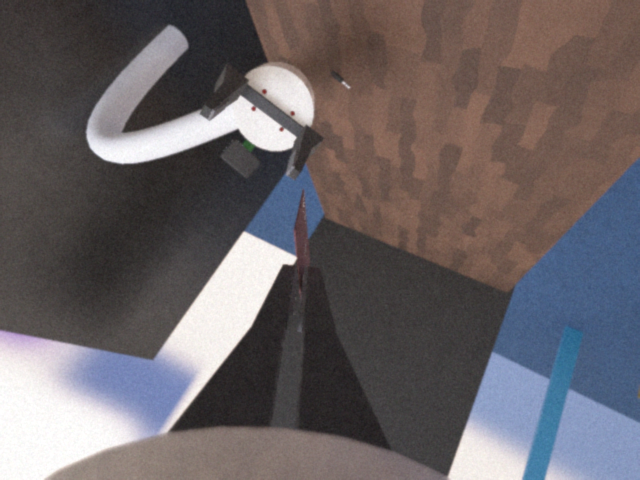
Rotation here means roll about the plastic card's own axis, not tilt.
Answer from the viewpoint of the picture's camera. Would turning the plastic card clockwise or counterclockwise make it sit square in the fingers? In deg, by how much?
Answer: 11 deg clockwise
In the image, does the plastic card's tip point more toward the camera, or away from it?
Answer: Away
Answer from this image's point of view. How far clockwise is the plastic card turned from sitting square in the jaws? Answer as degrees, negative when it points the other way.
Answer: -11
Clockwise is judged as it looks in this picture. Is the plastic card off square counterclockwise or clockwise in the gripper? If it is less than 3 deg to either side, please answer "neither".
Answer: Counterclockwise
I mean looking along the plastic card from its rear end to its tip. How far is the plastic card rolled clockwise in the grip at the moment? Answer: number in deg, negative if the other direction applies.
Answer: -11
